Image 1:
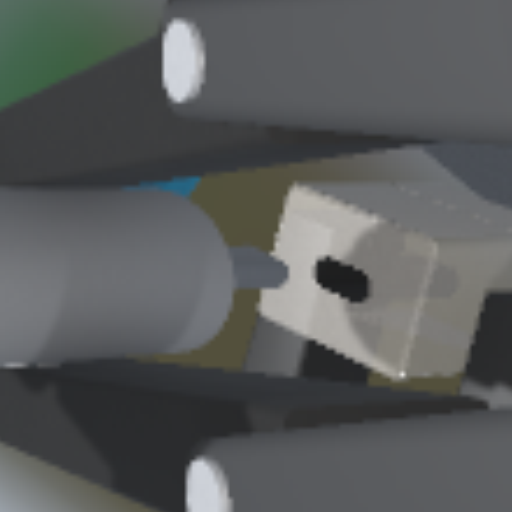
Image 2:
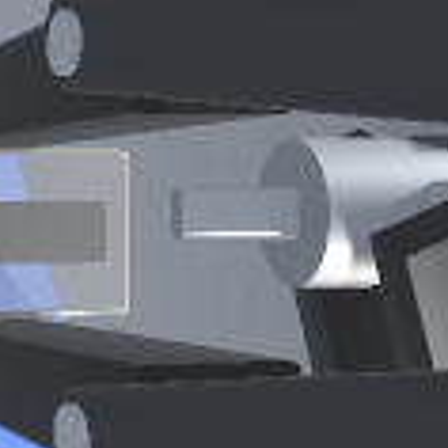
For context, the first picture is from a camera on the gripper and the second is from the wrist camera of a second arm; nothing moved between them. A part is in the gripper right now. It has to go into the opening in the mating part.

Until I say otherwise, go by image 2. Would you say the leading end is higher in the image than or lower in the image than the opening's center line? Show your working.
Leading end at (176, 213), opening at (99, 231)
Gap along the axis ≈ 9.1 mm
Pushed straight in, it lands at (95, 214)
Its miss has a component of 17.1 px toward the top of the picture
Scale that way ≈ 9.72 px/mm
Offset = 17.1 / 9.72 = 1.8 mm
=> Higher
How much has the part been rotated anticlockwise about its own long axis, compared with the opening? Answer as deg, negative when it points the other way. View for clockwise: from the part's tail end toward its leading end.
-1
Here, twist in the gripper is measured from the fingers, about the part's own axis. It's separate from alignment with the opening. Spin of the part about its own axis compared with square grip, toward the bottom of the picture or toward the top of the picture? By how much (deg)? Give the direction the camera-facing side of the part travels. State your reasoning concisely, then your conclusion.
Across its leading end, its midline runs from (175, 186) to (177, 241)
Square in the fingers, that would run from (181, 187) to (171, 239)
So it's rolled about 23° toward the top of the picture
=> 23° up
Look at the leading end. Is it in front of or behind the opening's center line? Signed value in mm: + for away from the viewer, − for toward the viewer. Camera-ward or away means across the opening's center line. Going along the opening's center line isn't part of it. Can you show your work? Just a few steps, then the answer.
Image 2: leading end at (176, 213), opening at (99, 231)
Image 1: leading end at (264, 266), opening at (341, 279)
Let g be the gap along the axis, d the offset away from image 2's camera, and s the offset downward in image 2
s ≈ -1.8 mm
In image 2 it looks 7.8 mm out along the axis: 0.9 g - 0.44 d = 7.8
In image 1 it looks -1.5 mm across the axis (down is positive): -0.92 d + 0.39 s = -1.5
Solving: g = 9.1 mm, d = 0.9 mm
=> 0.9
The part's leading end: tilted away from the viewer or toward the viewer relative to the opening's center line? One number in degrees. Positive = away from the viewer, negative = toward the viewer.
0
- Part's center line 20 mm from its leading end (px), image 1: (106, 272)
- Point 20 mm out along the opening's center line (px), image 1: (193, 286)
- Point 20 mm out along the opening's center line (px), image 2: (275, 229)
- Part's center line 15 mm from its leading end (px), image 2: (304, 212)
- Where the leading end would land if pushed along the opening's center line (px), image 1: (329, 263)
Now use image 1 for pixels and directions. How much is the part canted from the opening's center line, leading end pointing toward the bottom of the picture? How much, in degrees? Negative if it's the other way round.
0
